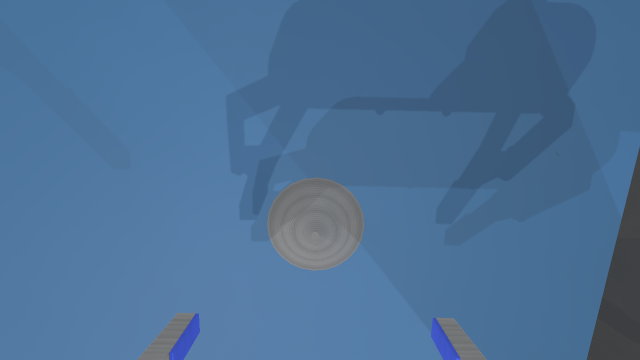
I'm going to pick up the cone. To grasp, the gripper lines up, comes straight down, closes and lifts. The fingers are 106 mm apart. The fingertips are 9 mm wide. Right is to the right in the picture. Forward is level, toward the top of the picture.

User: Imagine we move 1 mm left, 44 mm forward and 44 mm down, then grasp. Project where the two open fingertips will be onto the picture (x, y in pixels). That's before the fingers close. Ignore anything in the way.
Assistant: (222, 205) and (405, 208)

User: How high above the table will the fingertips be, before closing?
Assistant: 9 mm

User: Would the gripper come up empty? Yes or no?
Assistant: Yes

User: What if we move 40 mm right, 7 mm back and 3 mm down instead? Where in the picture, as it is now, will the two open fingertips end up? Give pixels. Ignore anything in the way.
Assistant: (288, 332) and (512, 337)

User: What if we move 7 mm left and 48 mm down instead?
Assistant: (219, 272) and (390, 275)

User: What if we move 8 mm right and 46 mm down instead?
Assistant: (243, 273) and (416, 277)

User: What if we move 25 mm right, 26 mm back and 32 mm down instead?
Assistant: (268, 326) and (450, 330)

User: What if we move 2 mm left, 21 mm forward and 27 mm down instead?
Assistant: (212, 254) and (410, 258)
